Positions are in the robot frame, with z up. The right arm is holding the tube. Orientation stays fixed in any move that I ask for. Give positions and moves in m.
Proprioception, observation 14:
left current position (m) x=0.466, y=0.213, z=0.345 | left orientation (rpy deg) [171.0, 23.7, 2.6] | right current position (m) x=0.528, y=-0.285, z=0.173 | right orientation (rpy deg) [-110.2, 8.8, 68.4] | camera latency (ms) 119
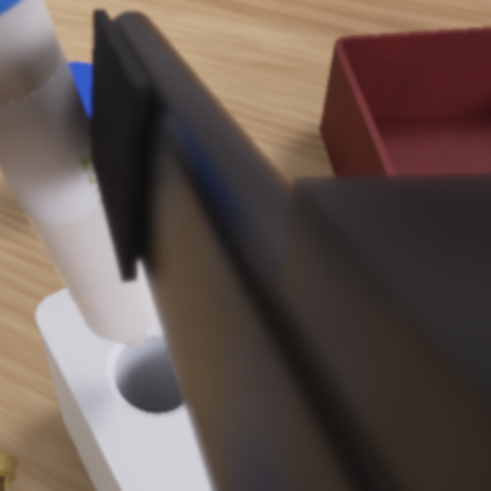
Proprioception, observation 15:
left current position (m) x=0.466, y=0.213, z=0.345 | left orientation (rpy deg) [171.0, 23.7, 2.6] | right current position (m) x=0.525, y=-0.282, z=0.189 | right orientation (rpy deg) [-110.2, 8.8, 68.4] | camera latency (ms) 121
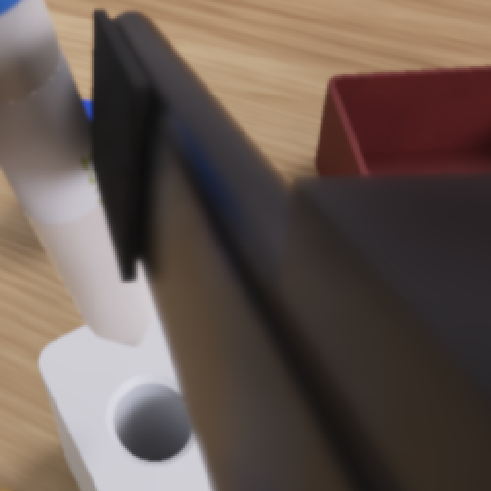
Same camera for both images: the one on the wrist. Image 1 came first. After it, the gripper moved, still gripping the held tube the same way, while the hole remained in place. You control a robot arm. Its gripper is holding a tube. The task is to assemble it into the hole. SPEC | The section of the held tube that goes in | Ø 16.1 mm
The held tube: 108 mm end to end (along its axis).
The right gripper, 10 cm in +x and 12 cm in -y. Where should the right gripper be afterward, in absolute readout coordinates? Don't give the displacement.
x=0.625, y=-0.402, z=0.189
